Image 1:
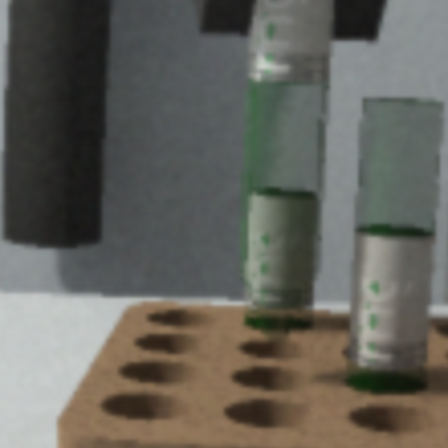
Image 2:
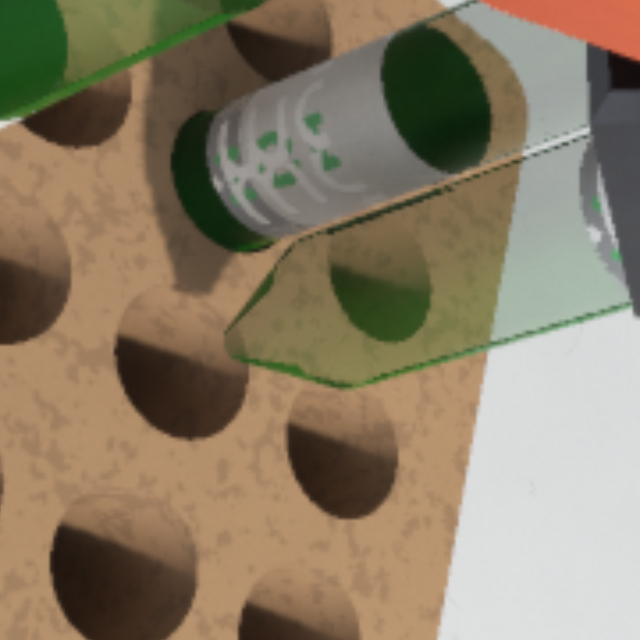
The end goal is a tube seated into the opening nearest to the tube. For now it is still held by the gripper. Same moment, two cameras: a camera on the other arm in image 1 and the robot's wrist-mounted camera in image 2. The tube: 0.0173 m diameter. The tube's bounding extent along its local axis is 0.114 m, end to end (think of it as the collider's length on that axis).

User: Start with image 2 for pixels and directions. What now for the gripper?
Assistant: It's lined up and straight, so slide it straight in.
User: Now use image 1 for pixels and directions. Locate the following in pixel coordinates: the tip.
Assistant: (275, 340)
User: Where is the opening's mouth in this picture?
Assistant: (272, 378)
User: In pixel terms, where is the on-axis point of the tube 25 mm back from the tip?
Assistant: (281, 227)
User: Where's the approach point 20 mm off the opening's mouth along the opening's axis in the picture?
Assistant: (276, 290)
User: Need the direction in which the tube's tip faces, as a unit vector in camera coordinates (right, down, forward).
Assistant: [-0.06, 0.99, 0.09]
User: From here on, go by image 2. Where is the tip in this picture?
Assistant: (238, 342)
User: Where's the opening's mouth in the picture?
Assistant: (184, 360)
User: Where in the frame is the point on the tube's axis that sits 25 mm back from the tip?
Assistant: (398, 290)
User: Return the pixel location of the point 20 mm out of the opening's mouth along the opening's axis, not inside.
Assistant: (303, 321)
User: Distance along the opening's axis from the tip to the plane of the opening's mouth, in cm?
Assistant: 0.89 cm
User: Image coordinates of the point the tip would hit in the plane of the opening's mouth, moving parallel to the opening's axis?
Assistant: (187, 359)
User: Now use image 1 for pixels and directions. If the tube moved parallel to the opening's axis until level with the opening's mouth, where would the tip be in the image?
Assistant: (274, 378)
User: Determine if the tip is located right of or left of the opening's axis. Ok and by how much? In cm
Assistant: Right, 0.03 cm
